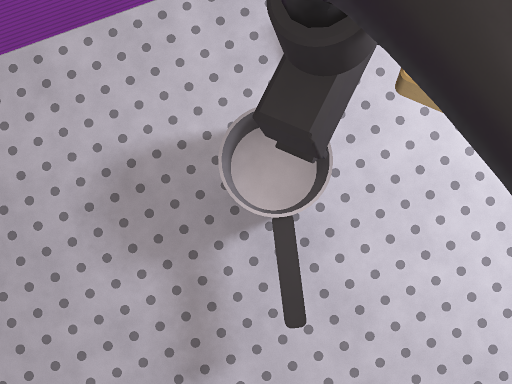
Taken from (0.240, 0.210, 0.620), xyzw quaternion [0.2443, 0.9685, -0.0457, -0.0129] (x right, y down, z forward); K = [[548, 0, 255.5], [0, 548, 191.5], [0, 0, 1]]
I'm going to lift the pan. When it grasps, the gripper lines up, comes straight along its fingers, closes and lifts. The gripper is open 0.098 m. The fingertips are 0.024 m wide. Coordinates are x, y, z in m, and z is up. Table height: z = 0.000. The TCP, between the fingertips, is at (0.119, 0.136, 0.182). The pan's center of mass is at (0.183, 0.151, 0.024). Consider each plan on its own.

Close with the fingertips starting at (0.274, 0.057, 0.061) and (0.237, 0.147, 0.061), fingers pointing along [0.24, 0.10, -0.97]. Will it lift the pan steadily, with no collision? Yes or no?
No

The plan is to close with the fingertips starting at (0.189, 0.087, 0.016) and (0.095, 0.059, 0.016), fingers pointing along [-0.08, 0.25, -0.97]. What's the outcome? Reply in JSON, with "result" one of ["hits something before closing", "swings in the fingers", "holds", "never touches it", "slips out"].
{"result": "hits something before closing"}
